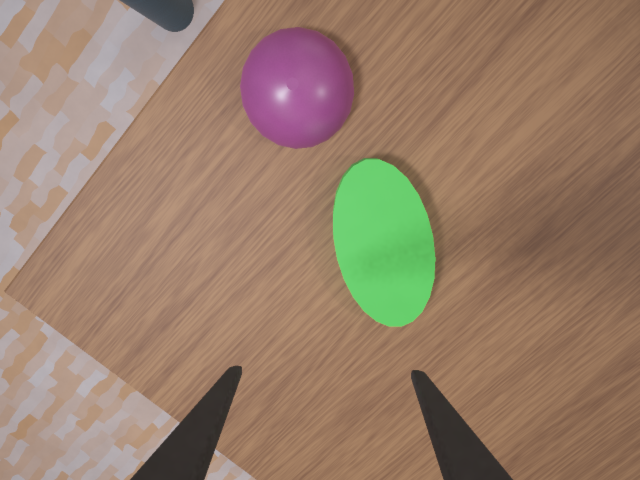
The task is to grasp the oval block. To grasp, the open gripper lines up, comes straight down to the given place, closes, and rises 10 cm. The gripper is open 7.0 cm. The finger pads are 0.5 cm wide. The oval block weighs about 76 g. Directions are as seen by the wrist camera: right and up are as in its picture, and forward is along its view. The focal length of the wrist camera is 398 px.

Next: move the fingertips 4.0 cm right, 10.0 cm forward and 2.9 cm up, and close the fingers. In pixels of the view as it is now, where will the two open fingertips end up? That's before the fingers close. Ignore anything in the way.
[331, 277] and [437, 279]

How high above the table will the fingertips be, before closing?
1.0 cm

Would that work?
Yes.

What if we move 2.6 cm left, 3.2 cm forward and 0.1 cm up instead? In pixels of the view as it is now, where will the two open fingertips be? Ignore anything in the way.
[202, 347] and [344, 350]

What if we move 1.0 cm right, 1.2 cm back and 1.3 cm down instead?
[261, 413] and [443, 417]

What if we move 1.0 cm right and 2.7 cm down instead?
[265, 435] and [434, 439]
